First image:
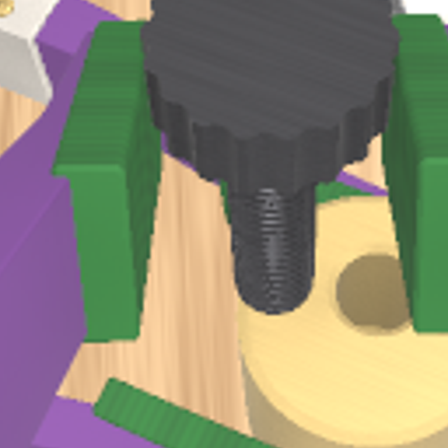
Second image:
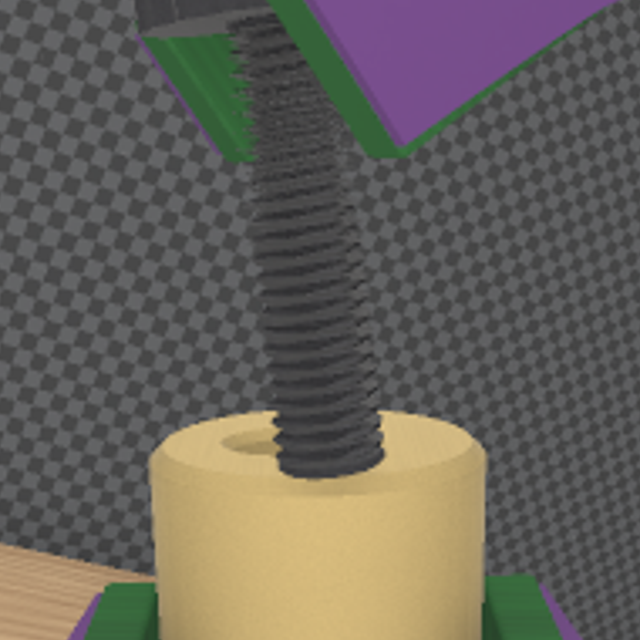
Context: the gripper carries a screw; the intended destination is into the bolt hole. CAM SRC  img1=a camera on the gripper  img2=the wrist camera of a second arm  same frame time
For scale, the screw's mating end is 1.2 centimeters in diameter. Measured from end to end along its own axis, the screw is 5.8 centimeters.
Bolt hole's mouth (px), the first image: [378, 288]
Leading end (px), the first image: [274, 281]
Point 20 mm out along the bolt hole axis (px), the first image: [388, 234]
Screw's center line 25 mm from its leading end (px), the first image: [272, 191]
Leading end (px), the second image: [331, 463]
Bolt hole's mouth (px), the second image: [285, 440]
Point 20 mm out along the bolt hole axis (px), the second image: [281, 272]
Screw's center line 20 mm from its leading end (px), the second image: [310, 278]
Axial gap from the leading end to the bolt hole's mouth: 0.7 mm
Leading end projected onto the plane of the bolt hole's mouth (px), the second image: [332, 469]
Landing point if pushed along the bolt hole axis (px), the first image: [274, 282]
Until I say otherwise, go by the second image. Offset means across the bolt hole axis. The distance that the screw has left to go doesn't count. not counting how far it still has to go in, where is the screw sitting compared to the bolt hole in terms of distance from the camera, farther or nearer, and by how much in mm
nearer, 14.6 mm
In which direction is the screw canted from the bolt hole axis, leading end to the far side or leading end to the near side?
Far side
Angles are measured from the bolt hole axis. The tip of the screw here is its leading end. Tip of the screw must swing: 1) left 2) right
1
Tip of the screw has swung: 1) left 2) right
2
